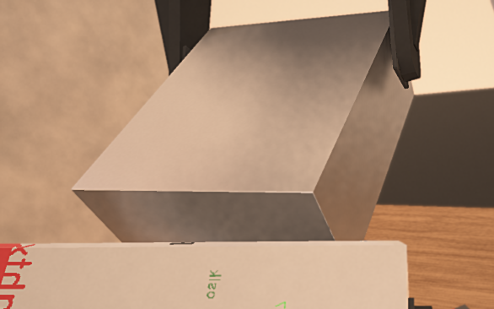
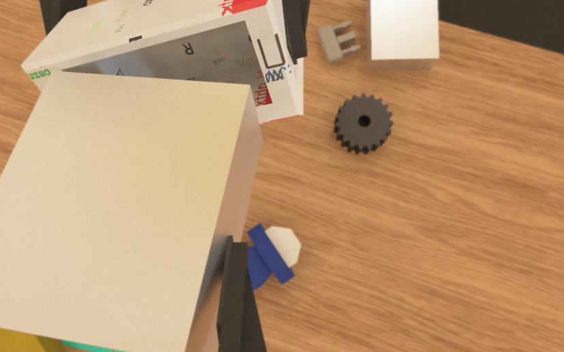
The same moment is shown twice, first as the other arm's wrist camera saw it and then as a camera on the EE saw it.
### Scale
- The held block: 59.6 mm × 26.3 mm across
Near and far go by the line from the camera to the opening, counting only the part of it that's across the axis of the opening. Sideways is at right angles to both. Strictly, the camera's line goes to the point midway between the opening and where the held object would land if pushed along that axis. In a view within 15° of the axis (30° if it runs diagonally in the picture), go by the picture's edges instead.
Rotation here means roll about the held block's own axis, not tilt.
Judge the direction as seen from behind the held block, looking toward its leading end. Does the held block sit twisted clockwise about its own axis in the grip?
no
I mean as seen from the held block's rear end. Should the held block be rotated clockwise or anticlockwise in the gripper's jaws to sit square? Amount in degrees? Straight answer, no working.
clockwise, 7 degrees
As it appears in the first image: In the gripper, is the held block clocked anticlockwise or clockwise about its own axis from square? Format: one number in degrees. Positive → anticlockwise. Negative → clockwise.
-7
